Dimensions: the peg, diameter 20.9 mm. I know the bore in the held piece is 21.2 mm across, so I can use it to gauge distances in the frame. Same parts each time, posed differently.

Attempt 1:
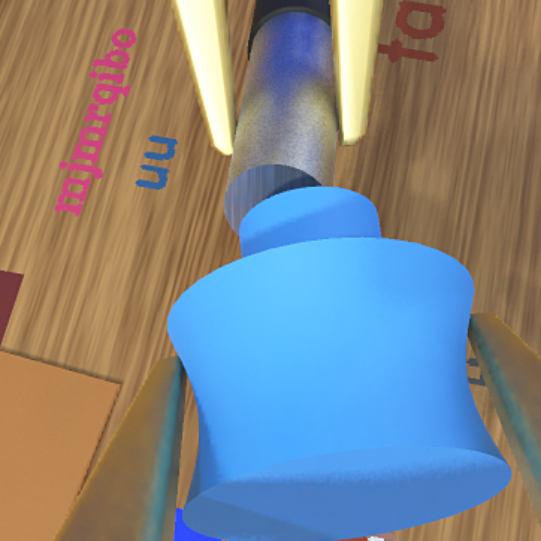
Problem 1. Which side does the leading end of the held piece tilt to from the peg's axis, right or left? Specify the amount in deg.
left, 12 degrees
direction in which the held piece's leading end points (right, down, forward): [-0.12, -0.93, 0.35]

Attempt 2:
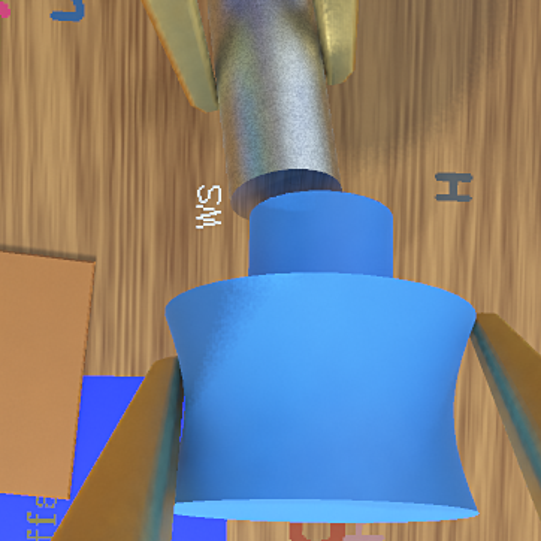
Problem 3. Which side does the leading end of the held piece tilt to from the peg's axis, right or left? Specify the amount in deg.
right, 8 degrees
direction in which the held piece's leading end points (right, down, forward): [0.02, -0.98, 0.18]

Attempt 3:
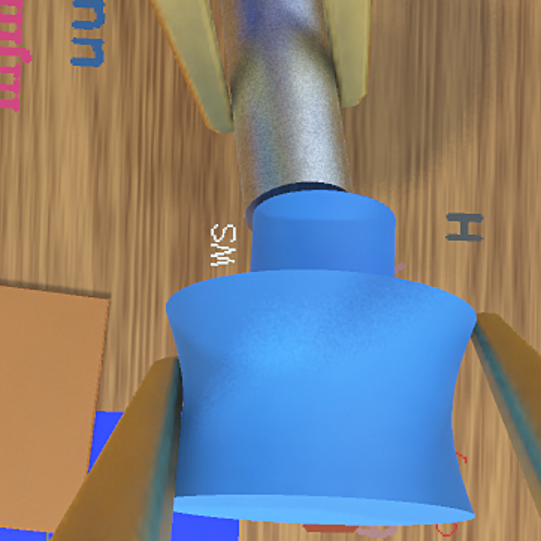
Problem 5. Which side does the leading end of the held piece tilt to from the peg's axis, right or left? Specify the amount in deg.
right, 10 degrees
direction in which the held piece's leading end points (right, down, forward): [0.04, -0.98, 0.19]

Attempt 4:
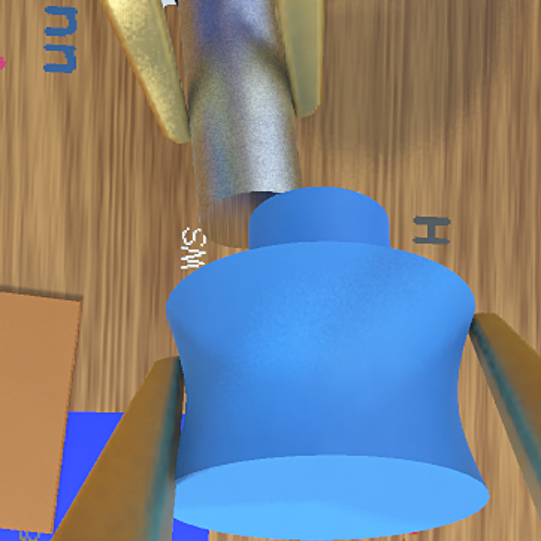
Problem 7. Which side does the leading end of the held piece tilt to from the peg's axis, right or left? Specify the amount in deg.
right, 6 degrees
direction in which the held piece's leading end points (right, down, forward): [-0.01, -0.94, 0.35]
